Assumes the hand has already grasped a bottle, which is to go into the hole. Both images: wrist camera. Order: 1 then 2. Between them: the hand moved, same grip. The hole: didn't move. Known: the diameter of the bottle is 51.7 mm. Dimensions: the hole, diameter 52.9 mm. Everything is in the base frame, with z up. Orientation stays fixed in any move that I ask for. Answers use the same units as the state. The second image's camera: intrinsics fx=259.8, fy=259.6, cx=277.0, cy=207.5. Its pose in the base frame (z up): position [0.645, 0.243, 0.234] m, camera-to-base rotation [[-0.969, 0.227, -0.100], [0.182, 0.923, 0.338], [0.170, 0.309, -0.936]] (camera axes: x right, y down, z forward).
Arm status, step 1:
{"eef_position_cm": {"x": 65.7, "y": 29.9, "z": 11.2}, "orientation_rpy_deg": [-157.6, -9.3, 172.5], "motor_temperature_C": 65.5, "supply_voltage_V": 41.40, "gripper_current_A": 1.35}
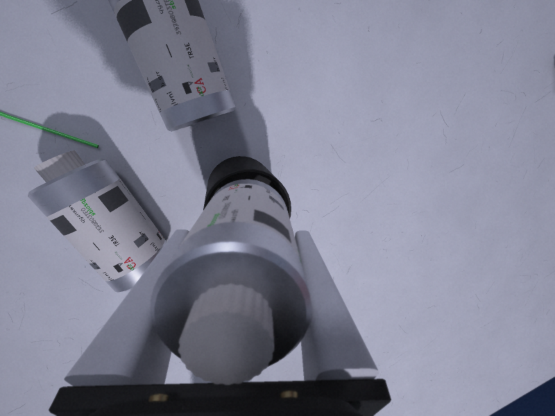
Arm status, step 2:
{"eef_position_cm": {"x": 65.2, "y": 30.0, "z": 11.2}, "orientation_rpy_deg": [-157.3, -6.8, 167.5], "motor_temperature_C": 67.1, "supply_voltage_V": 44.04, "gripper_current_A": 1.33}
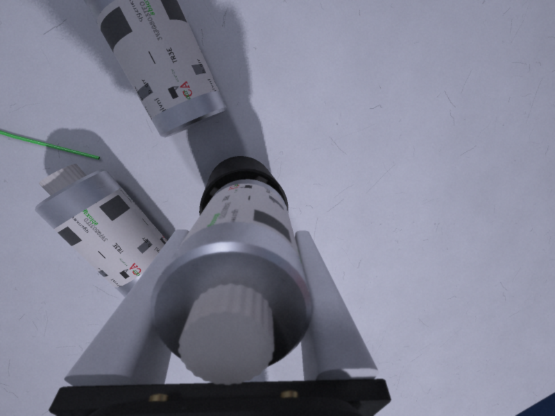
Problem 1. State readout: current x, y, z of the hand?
{"x": 65.2, "y": 30.0, "z": 11.2}
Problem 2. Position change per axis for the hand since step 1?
{"x": -0.5, "y": 0.1, "z": 0.0}
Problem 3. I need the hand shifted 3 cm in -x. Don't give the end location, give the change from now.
{"x": -3.0, "y": 0.0, "z": 0.0}
